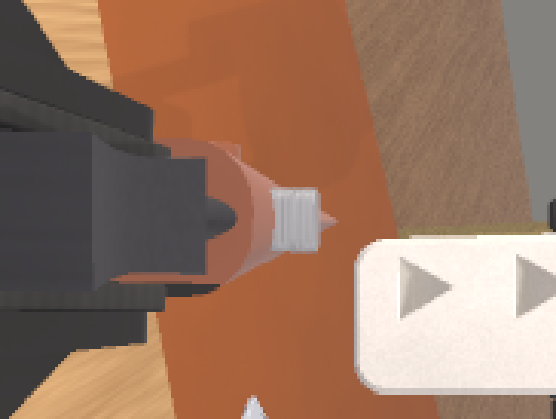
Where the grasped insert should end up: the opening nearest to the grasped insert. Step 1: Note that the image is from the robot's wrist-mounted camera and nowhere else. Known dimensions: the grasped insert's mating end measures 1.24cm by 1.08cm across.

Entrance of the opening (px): [416, 288]
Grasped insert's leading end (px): [291, 220]
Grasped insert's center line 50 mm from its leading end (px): [170, 217]
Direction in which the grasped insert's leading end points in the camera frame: [0.01, -0.05, 1.00]
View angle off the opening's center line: 14°

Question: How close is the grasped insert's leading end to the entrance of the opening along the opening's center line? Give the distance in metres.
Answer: Unclear when looking along the axis: about 0.0600 to 0.0820 m. A look from the side would help.
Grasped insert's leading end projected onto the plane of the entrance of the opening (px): [403, 249]

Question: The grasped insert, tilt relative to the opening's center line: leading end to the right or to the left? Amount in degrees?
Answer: Left, 8°

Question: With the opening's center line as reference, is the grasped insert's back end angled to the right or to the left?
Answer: Right

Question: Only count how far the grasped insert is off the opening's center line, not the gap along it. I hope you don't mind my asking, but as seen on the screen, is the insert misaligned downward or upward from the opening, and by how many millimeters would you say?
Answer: Upward, 8.3 mm

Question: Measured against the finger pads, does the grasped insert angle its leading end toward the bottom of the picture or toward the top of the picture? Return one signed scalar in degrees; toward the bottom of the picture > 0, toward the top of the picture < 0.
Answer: -5

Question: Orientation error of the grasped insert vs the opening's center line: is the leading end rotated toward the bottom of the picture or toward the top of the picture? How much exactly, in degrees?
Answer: Up, 5°

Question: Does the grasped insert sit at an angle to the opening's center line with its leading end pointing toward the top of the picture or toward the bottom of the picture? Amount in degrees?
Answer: Up, 5°
